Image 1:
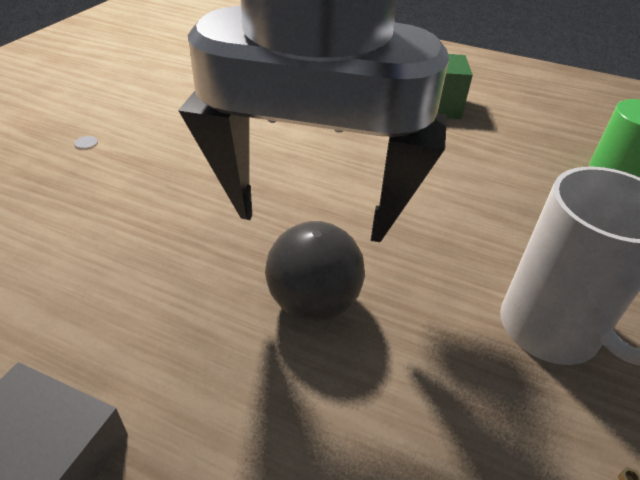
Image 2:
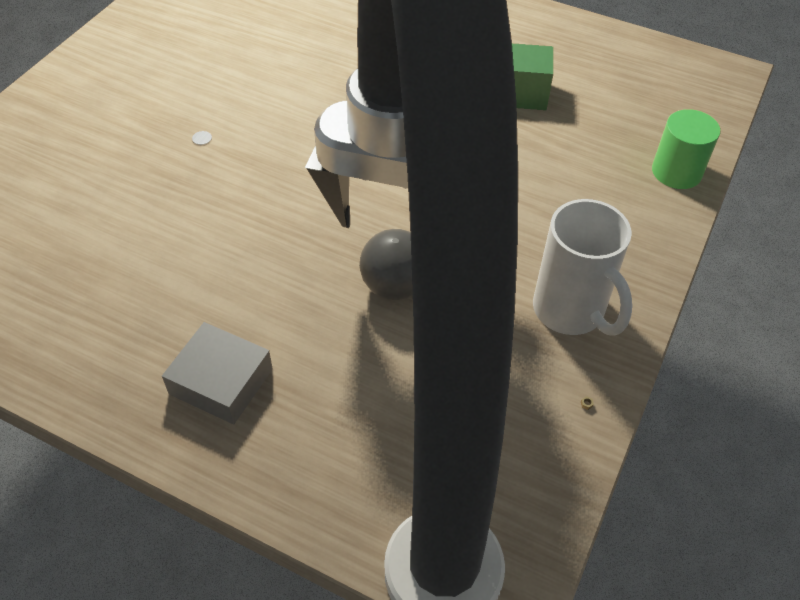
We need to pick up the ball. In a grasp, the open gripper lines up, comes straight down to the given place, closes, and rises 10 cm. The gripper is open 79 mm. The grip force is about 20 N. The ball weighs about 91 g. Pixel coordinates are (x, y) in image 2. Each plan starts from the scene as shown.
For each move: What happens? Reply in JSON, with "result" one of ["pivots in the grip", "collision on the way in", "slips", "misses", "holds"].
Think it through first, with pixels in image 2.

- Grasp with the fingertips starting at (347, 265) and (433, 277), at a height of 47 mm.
Way in: clear.
The fingers overlap it by 14 mm from their tips.
They meet a corner or a slope.
That's too steep for friction to hold.
Answer: {"result": "slips"}

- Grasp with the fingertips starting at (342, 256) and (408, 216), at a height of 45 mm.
Way in: clear.
The fingers overlap it by 7 mm from their tips.
They meet a corner or a slope.
That's too steep for friction to hold.
Answer: {"result": "slips"}
